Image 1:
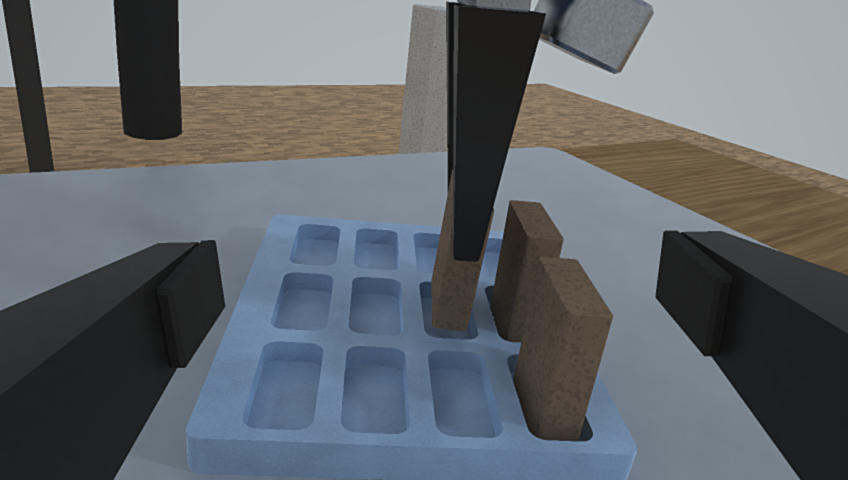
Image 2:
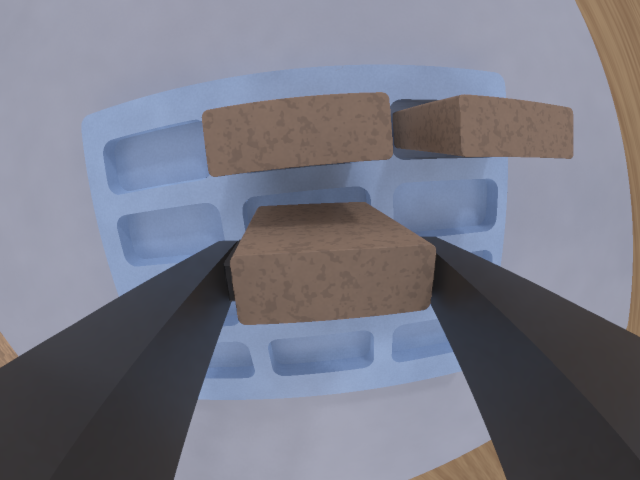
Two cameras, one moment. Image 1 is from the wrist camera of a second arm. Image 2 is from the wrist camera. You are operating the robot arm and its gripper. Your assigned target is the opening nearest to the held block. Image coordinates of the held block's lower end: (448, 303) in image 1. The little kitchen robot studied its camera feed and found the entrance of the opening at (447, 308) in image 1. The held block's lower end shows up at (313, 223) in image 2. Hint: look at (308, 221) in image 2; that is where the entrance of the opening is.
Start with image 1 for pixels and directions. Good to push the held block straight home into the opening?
Not yet. Tilt the held block's tail end 3° to the left and 3° away from the viewer, pivoting on its leading end. Turn it 4° anticlockwise, as seen from its tail end. Then guide it straight in.
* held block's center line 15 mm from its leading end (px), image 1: (454, 273)
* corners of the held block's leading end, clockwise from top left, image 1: (431, 277), (462, 281), (467, 332), (431, 327)
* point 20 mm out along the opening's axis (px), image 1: (453, 267)
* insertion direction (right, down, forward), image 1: [-0.11, 0.90, 0.41]
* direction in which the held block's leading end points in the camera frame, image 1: [-0.15, 0.87, 0.46]
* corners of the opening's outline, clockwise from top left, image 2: (240, 198), (370, 185), (372, 243), (249, 256)
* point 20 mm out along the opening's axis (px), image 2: (309, 237)
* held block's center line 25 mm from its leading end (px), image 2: (321, 243)
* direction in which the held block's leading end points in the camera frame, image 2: [-0.11, -0.27, 0.96]
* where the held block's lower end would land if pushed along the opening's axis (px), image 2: (313, 221)
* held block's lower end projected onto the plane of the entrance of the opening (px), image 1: (447, 310)
